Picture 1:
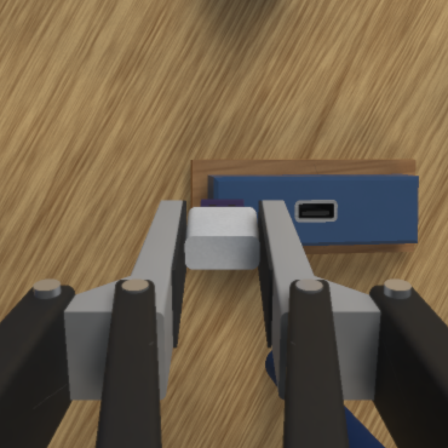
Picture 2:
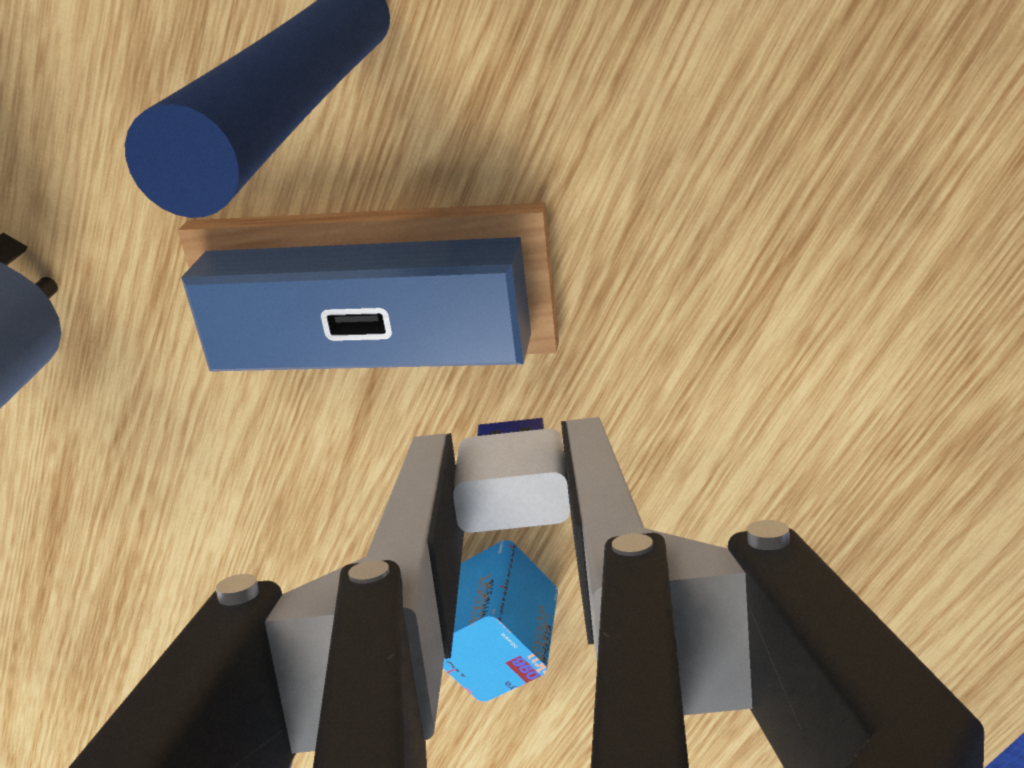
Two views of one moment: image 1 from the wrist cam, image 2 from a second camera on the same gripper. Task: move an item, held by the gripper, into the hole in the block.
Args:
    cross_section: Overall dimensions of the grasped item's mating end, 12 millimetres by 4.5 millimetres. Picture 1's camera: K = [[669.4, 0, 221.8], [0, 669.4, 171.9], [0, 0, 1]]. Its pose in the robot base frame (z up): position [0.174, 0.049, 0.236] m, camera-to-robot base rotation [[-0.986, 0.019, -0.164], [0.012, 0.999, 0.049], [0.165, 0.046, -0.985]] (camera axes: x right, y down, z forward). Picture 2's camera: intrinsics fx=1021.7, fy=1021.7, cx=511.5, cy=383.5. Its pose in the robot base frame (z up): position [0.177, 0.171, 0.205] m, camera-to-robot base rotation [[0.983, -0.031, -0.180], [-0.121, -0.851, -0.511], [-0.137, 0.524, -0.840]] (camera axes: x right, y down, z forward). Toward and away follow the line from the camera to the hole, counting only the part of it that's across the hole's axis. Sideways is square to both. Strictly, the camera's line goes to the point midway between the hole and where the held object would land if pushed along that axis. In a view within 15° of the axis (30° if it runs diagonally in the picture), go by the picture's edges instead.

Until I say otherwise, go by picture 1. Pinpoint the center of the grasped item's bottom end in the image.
[222, 206]

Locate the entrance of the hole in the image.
[316, 211]

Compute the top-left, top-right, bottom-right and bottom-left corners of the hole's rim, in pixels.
[298, 203], [334, 203], [334, 218], [298, 218]

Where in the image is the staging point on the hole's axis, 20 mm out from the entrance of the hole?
[335, 217]

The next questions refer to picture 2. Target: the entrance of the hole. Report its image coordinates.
[356, 324]

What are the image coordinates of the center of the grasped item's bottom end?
[511, 432]

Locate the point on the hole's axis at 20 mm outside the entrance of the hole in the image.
[329, 372]

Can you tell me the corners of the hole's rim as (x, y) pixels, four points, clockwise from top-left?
[325, 314], [382, 312], [386, 334], [330, 335]

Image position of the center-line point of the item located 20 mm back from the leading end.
[511, 472]

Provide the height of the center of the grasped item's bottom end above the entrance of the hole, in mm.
34.0

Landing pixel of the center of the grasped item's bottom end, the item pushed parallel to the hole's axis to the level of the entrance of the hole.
[533, 341]

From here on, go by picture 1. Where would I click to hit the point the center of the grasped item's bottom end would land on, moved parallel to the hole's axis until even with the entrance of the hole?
[205, 196]

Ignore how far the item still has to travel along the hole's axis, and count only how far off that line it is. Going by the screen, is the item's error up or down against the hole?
The error is up on the screen.

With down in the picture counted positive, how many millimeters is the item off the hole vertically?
-5.5 mm

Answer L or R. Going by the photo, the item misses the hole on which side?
L

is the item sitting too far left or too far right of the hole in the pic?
too far left

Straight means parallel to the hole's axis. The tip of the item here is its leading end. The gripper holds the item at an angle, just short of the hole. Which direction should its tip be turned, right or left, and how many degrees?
Left, 9 degrees

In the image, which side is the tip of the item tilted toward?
Right

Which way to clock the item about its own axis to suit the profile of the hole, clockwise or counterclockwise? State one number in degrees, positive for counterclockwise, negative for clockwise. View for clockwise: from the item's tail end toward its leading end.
-1

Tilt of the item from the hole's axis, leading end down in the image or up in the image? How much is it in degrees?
14° up

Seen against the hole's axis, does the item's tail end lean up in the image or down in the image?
down

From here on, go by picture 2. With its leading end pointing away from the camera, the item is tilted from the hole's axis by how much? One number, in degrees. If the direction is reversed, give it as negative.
+17

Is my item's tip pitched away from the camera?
Yes.

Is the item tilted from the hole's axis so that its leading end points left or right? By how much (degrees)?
2° left

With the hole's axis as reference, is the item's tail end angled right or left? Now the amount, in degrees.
2° right
